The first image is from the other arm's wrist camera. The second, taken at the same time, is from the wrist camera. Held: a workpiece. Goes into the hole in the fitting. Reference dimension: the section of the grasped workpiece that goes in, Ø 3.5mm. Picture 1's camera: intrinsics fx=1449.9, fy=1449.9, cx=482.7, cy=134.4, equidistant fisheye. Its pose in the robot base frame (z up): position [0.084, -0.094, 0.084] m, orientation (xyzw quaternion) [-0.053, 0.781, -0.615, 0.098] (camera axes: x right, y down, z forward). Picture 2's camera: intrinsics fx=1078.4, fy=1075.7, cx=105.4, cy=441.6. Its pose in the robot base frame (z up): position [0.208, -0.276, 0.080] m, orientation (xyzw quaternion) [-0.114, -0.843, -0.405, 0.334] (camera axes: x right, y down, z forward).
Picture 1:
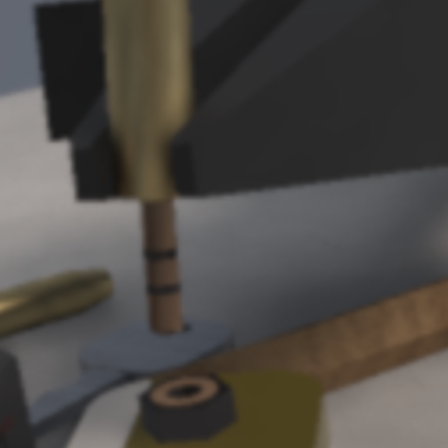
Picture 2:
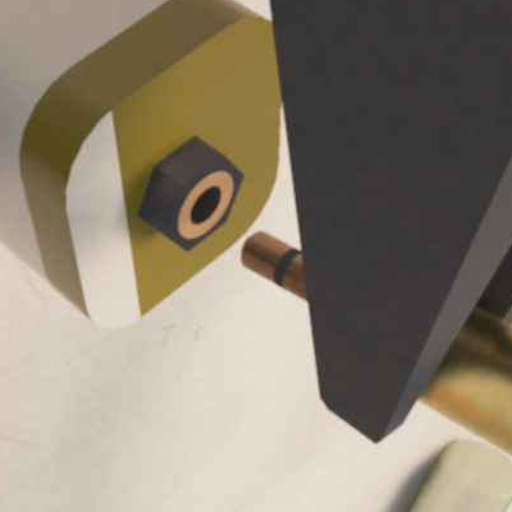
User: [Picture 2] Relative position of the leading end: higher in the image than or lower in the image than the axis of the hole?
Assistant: lower
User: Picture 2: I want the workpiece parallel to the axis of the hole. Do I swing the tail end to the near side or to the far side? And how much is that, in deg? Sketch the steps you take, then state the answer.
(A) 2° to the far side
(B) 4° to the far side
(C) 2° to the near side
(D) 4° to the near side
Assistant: If it were straight, the workpiece would be seen about 63° from end-on
It's seen about 59° from end-on
Its tail end leans 63 - 59 = 4° to the near side, so its leading end points to the far side
=> B
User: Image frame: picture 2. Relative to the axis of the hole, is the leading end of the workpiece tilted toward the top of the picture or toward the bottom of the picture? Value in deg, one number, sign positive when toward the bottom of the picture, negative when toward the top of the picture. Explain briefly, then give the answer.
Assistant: Leading end at (249, 246)
20 mm back along its center line: (444, 353)
If it were straight, that would be at (431, 379)
The difference has a component of 28.8 px toward the top of the picture
At about 13.18 px/mm, that's 28.8 / 13.18 = 2.2 mm
Its tail end leans asin(2.2 / 20) = 6° that way, so its leading end points toward the bottom of the picture
=> 6
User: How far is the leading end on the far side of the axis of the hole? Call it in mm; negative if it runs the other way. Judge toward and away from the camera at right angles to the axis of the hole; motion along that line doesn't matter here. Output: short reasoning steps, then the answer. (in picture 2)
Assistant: Picture 2: leading end at (249, 246), hole at (205, 205)
Picture 1: leading end at (166, 332), hole at (184, 391)
Let g be the gap along the axis, d the offset away from picture 2's camera, and s the offset downward in picture 2
s ≈ 0.6 mm
In picture 2 it looks 5.2 mm out along the axis: 0.86 g + 0.51 d = 5.2
In picture 1 it looks 6.1 mm out along the axis: 0.93 g - 0.35 d - 0.12 s = 6.1
Solving: g = 6.4 mm, d = -0.6 mm
=> -0.6
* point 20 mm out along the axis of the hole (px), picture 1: (154, 202)
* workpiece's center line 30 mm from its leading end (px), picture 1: (147, 31)
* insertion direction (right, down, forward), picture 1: [0.09, 0.97, 0.23]
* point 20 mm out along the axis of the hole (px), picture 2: (376, 329)
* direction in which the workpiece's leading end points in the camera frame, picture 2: [-0.68, -0.51, 0.52]
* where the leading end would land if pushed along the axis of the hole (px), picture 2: (198, 209)
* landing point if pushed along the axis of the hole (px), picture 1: (176, 391)
